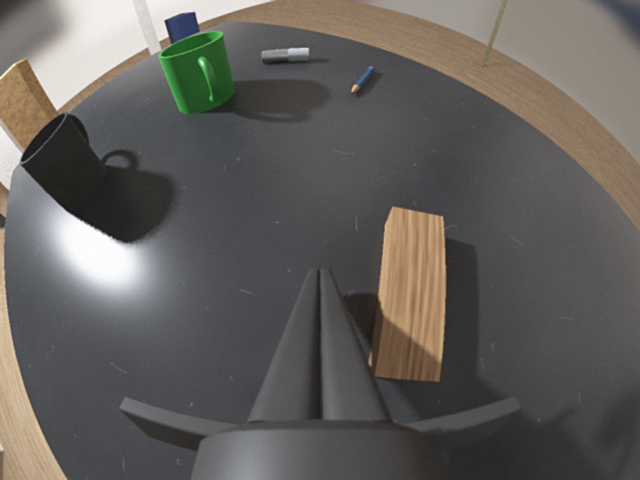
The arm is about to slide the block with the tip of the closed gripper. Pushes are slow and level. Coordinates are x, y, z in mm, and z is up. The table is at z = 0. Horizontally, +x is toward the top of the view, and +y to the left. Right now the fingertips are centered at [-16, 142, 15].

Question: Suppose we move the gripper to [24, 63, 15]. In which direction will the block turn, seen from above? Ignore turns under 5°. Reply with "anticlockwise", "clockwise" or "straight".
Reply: clockwise

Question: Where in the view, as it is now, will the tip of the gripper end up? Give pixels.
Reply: [431, 219]

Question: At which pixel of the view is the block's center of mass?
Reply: [410, 292]

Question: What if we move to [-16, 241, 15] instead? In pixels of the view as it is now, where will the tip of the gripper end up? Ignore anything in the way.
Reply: [170, 271]

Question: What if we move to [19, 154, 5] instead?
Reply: [301, 232]
